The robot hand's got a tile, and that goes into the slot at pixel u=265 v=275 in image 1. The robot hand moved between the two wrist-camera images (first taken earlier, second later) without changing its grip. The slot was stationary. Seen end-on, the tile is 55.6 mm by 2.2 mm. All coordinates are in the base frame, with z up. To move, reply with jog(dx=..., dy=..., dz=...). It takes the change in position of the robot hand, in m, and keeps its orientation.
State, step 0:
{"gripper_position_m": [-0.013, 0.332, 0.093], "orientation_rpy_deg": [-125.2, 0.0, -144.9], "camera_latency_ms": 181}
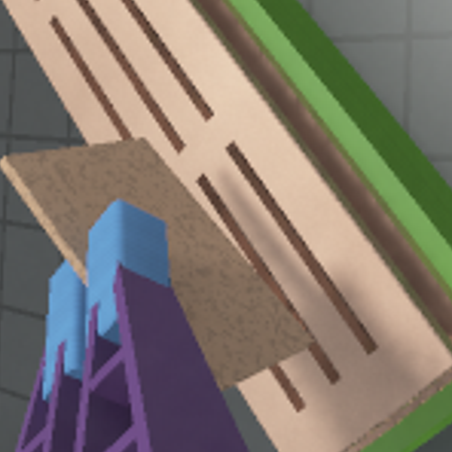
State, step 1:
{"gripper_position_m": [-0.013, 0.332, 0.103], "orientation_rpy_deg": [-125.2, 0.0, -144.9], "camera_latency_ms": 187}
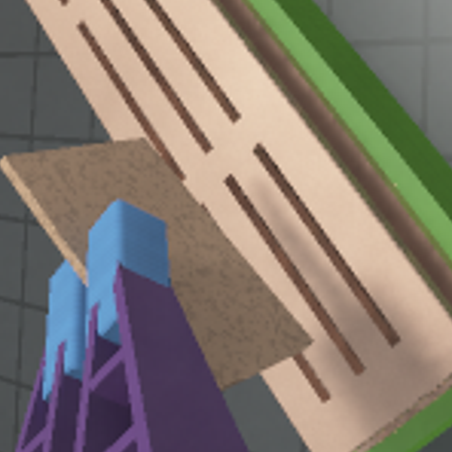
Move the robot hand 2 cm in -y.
jog(dx=0.000, dy=-0.020, dz=0.000)
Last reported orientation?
[-125.2, 0.0, -144.9]
